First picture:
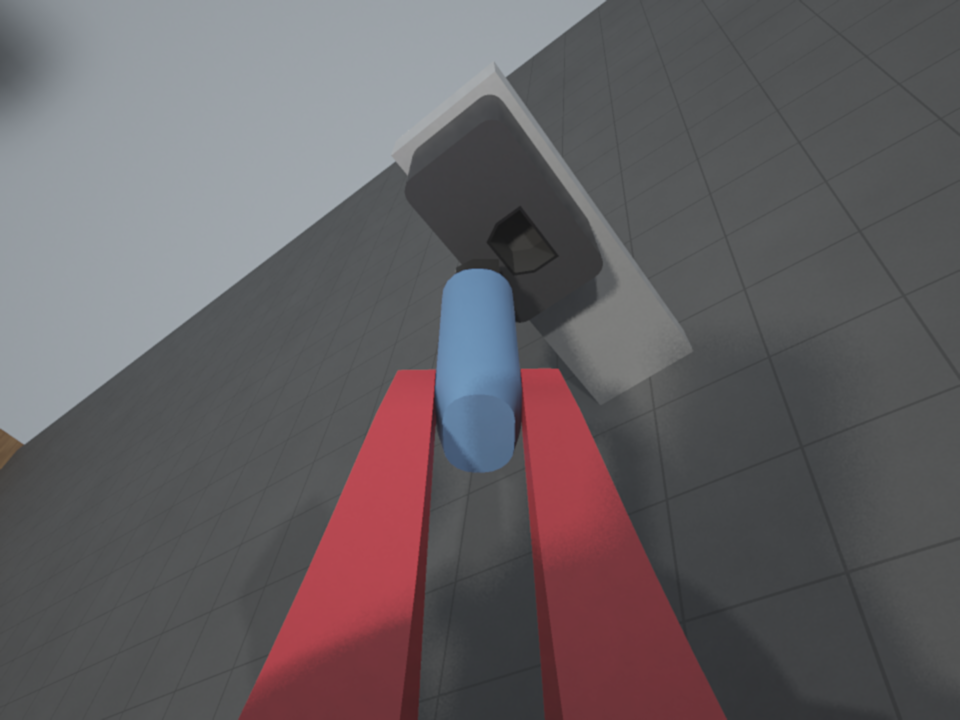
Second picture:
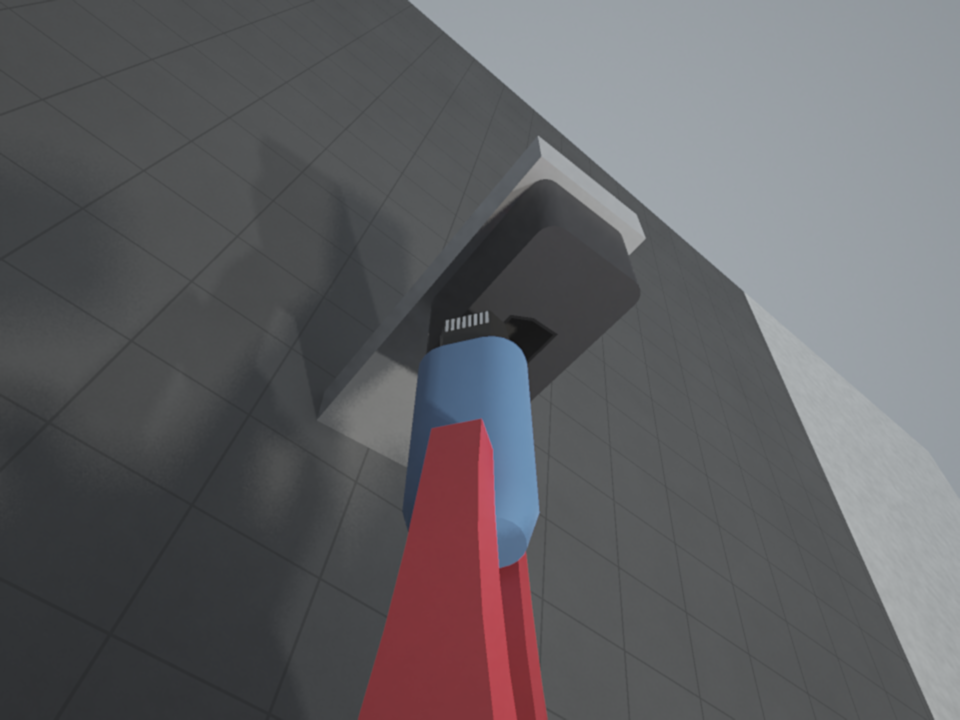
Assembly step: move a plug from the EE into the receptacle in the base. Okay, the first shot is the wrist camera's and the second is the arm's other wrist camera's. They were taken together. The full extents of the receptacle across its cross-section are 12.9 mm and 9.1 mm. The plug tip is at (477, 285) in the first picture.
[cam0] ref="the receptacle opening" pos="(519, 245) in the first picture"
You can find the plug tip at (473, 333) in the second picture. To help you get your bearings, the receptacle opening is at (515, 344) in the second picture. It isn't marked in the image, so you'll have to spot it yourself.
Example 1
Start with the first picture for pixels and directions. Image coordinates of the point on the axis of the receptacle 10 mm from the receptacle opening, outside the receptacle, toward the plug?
(522, 265)
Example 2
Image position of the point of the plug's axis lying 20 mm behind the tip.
(477, 335)
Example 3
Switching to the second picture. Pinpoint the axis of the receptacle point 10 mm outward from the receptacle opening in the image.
(516, 375)
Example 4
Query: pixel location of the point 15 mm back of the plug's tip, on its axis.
(472, 384)
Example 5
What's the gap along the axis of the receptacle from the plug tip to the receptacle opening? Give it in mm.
6.5 mm
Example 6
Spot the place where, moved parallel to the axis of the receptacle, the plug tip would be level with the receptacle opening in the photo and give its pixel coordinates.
(473, 314)
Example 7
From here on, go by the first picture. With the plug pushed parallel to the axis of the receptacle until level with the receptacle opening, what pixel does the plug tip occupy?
(477, 272)
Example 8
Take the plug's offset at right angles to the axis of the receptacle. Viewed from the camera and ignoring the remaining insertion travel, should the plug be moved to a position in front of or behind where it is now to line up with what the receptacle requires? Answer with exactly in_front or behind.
in_front
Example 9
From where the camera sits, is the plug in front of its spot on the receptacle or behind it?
behind
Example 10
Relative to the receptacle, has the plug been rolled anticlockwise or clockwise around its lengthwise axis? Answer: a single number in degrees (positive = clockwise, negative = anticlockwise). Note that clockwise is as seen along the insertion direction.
37
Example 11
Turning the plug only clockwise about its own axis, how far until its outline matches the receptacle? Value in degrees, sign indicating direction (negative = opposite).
-37
